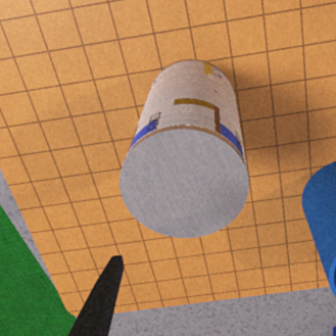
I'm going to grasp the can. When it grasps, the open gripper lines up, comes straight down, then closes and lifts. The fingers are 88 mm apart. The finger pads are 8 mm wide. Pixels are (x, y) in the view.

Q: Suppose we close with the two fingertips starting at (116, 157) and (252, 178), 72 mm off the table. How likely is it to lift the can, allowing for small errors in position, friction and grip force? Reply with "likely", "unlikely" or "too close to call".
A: too close to call
